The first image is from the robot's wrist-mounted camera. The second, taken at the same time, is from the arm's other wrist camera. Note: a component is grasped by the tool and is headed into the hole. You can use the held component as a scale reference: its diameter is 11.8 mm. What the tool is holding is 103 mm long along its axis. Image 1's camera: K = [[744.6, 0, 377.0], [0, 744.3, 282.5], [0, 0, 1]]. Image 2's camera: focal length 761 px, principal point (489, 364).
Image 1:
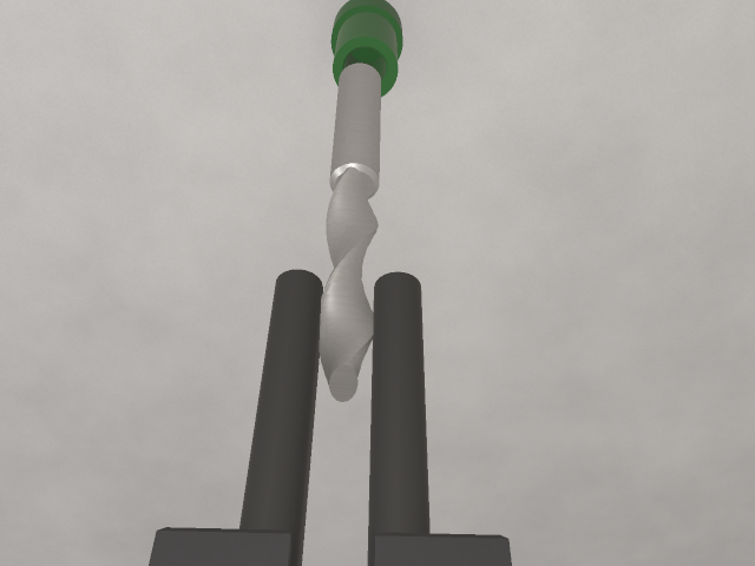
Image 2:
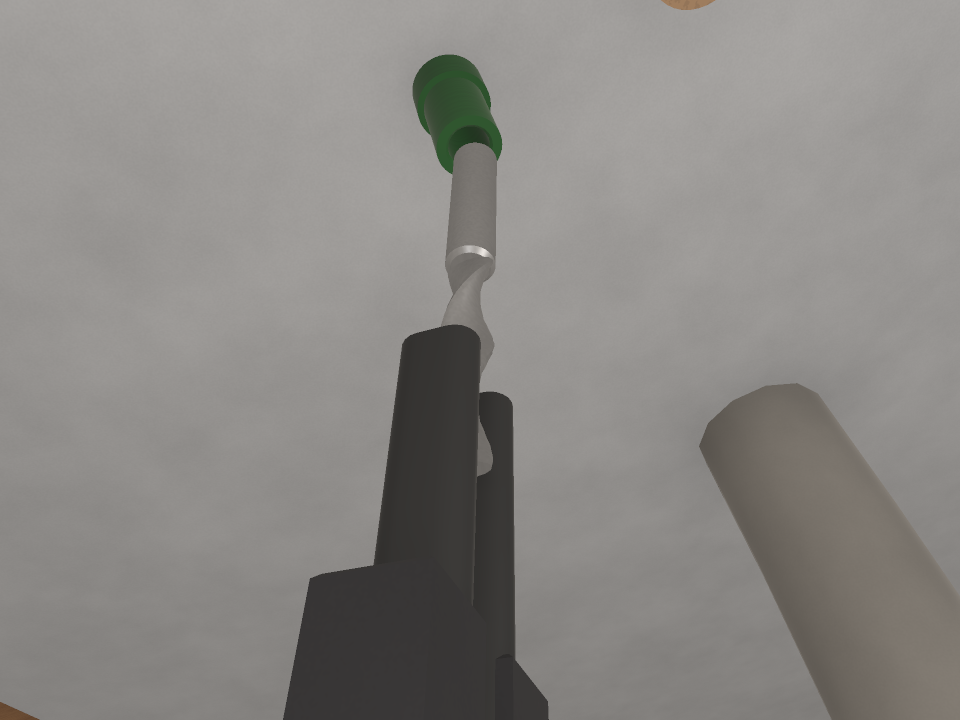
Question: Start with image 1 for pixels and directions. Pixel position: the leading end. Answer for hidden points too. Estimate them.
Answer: (360, 79)
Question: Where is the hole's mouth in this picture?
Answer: (365, 69)
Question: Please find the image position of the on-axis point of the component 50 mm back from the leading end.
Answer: (353, 195)
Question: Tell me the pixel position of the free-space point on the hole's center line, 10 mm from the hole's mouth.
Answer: (364, 81)
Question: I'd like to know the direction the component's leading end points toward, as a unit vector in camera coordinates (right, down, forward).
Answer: [0.01, -0.73, 0.69]
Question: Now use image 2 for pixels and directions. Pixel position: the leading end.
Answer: (475, 159)
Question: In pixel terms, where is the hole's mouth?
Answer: (469, 147)
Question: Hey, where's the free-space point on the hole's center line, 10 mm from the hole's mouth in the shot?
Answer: (475, 164)
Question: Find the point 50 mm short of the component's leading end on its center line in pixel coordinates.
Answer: (469, 278)
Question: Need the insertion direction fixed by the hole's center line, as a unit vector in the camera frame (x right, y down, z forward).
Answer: [-0.19, -0.66, 0.72]
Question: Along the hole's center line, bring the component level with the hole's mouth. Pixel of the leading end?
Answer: (469, 143)
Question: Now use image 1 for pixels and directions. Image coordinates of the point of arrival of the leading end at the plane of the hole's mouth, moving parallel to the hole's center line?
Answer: (361, 68)
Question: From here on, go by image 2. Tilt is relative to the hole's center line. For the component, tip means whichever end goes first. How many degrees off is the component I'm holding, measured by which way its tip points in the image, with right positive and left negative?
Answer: 12.5°
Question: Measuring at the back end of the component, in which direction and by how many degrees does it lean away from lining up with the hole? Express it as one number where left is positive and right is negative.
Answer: +12.5°
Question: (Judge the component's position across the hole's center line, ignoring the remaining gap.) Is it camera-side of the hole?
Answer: Yes.
